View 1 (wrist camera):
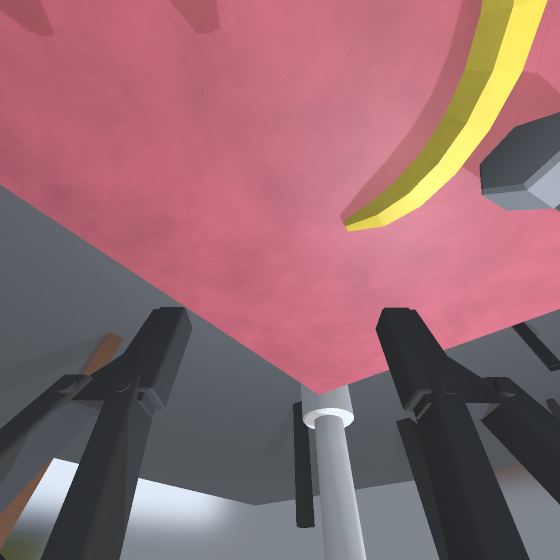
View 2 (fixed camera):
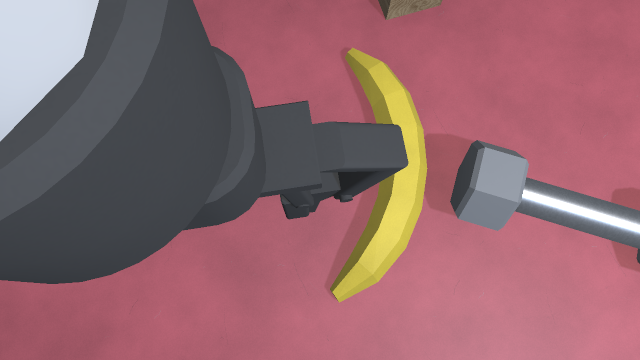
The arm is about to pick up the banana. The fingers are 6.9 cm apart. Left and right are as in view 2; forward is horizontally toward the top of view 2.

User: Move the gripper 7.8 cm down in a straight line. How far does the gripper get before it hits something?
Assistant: All the way
